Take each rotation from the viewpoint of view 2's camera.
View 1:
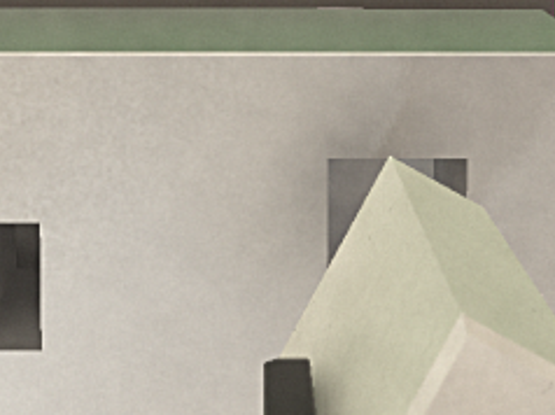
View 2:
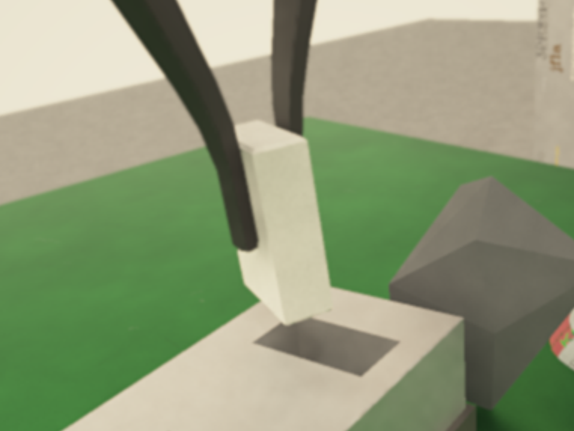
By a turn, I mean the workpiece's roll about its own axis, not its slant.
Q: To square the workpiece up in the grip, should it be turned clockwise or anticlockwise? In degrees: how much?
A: 29 degrees anticlockwise
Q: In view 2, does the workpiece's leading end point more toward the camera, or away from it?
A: Away
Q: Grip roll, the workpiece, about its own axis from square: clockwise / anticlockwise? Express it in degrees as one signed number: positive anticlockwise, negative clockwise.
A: -29
